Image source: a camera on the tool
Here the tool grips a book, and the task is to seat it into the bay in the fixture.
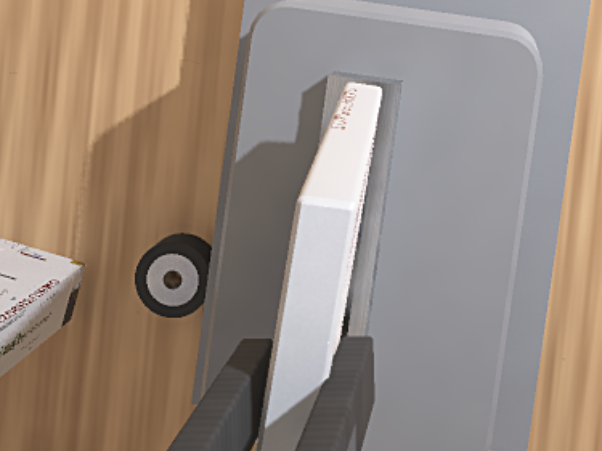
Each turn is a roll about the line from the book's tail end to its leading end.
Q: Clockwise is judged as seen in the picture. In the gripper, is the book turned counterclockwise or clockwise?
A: Clockwise
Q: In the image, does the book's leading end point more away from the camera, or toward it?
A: Away
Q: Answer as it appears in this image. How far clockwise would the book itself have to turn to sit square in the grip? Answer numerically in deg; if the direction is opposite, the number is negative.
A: -12
